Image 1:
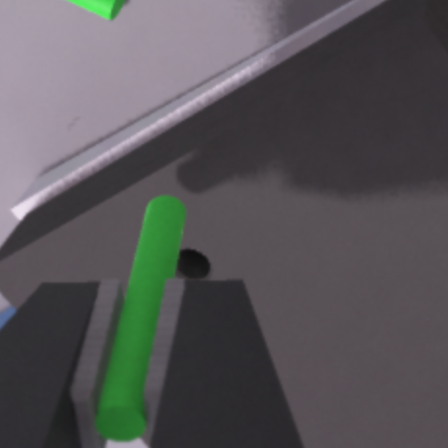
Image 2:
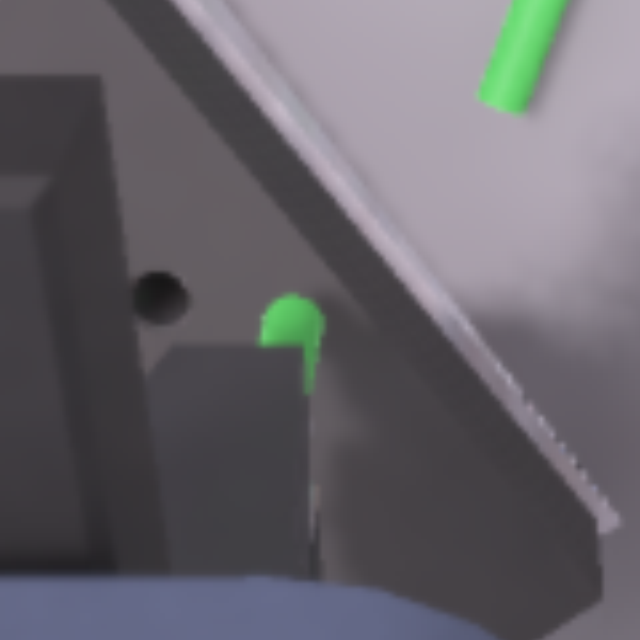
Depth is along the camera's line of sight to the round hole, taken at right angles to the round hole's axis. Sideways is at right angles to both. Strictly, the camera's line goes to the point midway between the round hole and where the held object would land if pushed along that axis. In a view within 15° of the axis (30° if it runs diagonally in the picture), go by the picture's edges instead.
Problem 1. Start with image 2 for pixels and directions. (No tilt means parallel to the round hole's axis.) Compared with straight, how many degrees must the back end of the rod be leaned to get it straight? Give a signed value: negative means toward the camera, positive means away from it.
-11°
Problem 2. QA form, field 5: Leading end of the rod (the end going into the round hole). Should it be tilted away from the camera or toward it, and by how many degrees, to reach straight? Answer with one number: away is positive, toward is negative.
11°
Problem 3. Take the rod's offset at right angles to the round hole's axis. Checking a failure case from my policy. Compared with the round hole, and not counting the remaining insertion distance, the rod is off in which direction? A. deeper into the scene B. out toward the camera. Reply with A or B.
B
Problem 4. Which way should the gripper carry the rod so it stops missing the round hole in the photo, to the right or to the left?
It should carry it to the left.
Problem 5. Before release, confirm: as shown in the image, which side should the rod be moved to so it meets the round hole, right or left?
Left
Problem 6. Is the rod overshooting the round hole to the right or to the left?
right
